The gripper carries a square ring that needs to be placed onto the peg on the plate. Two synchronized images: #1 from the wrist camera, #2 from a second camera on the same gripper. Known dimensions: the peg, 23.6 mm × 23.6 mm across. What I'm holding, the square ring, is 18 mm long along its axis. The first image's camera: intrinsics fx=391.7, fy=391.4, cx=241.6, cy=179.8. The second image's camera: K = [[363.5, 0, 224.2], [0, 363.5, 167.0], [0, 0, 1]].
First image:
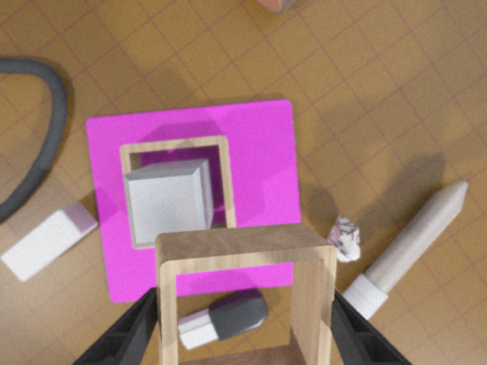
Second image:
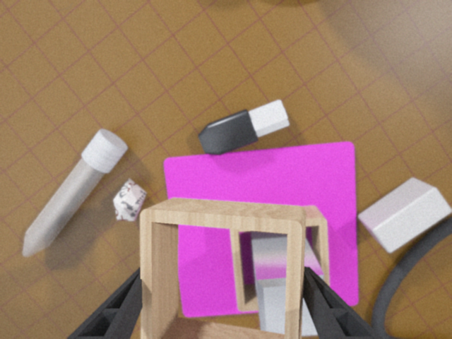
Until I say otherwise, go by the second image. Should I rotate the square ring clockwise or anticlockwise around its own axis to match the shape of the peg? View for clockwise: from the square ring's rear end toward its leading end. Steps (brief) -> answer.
Across its leading end, its midline runs from (168, 262) to (303, 278)
Matched to the peg, that would run from (169, 268) to (303, 271)
So it's rolled about 5° clockwise
Answer: anticlockwise
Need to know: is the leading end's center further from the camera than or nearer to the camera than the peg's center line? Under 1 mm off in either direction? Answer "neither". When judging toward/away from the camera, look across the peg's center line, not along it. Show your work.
The second image: leading end at (232, 269), peg at (293, 311)
The first image: leading end at (233, 297), peg at (164, 209)
Let g be the gap along the axis, d the offset away from the second image's camera, and s the offset to the right in the second image
s ≈ -17.3 mm
In the second image it looks -15.0 mm out along the axis: 0.55 g + 0.83 d + 0.09 s = -15.0
In the first image it looks 5.9 mm out along the axis: 0.25 g - 0.6 d + 0.76 s = 5.9
Solving: g = 14.4 mm, d = -25.7 mm
Answer: nearer
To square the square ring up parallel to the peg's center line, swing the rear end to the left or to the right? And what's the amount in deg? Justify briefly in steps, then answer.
Leading end at (232, 269)
10 mm back along its center line: (223, 282)
If it were straight, that would be at (232, 286)
The difference has a component of 8.1 px to the left
At about 3.61 px/mm, that's 8.1 / 3.61 = 2.2 mm
Its rear end leans asin(2.2 / 10) = 13° that way, so its leading end points to the right
Answer: right, 13°
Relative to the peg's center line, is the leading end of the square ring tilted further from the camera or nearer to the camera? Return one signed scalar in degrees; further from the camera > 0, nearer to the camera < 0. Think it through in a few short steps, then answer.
Leading end at (232, 269)
10 mm back along its center line: (223, 282)
If it were straight, that would be at (232, 286)
The difference has a component of 4.6 px nearer to the camera
At about 3.34 px/mm, that's 4.6 / 3.34 = 1.4 mm
Its rear end leans asin(1.4 / 10) = 8° that way, so its leading end points further from the camera
Answer: +8
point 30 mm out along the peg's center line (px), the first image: (142, 233)
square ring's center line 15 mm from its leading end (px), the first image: (248, 327)
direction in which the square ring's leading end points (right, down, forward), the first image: [-0.27, -0.21, 0.94]
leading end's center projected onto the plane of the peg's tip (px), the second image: (233, 250)
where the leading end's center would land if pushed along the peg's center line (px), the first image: (233, 279)
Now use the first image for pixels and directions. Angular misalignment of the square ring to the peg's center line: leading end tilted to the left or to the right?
left
